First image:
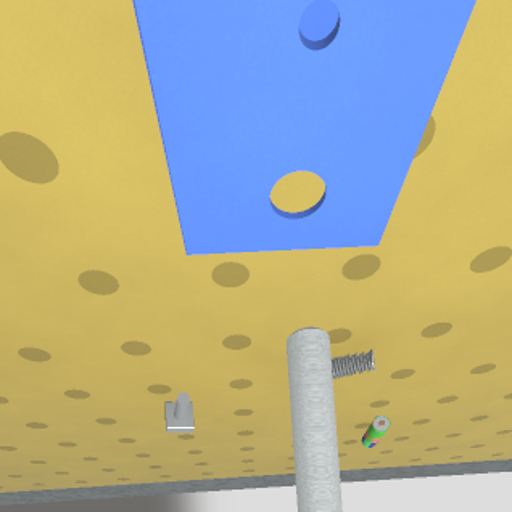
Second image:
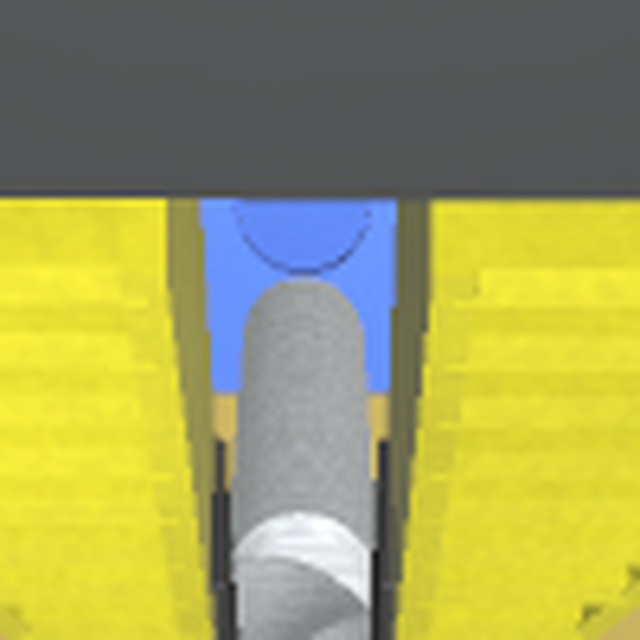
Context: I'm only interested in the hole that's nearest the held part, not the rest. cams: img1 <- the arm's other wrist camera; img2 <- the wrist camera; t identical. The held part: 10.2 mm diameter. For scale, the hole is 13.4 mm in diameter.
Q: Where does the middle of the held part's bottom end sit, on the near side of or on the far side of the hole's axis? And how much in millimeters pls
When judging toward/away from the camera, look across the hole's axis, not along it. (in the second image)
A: far side, 1.3 mm
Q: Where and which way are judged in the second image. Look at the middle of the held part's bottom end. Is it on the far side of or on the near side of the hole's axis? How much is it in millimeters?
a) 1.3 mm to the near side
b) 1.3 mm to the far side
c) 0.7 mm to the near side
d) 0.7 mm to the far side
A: b
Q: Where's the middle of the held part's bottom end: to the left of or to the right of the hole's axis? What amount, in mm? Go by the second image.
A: left, 0.1 mm
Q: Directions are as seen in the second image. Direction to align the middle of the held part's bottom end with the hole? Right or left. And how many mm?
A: right, 0.1 mm
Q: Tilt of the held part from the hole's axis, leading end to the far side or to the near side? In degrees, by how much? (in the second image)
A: 0°
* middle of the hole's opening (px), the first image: (297,196)
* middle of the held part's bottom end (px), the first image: (307,336)
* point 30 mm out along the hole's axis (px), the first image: (307,318)
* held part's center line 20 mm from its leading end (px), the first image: (313,418)
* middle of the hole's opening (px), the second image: (302,198)
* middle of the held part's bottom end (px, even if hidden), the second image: (303,340)
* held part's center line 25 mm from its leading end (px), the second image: (302,460)
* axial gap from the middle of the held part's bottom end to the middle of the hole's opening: 33.7 mm
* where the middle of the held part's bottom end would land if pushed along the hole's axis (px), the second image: (302,214)
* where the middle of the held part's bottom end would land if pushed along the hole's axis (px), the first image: (296,201)
